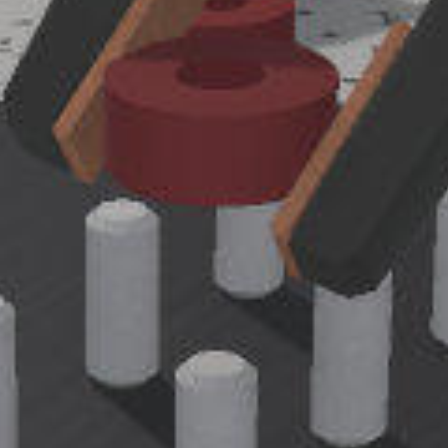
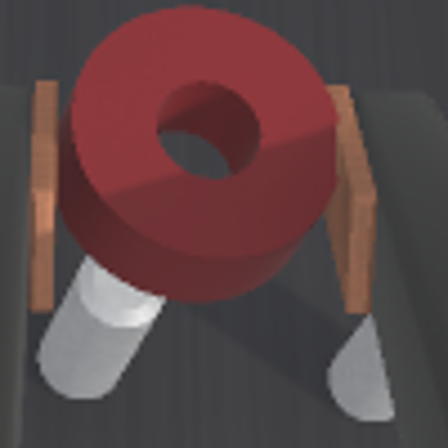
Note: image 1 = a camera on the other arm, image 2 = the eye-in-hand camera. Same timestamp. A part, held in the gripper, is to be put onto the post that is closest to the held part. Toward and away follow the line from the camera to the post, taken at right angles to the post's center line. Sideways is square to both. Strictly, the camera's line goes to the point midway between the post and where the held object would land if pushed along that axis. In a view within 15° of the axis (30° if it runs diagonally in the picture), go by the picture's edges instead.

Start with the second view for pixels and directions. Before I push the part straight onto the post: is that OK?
Yes. It's lined up and straight, so guide it straight on.
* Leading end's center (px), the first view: [218, 164]
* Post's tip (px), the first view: [216, 363]
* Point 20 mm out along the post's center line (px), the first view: [219, 163]
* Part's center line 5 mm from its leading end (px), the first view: [219, 112]
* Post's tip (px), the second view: [124, 280]
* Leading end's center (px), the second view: [181, 178]
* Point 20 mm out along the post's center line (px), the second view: [181, 179]
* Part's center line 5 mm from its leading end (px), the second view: [197, 150]
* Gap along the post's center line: 19.9 mm
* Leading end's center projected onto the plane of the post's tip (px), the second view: [124, 279]
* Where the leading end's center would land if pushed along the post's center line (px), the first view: [216, 363]
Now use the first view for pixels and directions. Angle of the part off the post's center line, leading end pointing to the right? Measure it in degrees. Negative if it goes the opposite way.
0
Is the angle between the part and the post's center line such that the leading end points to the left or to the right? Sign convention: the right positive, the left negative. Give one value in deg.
0
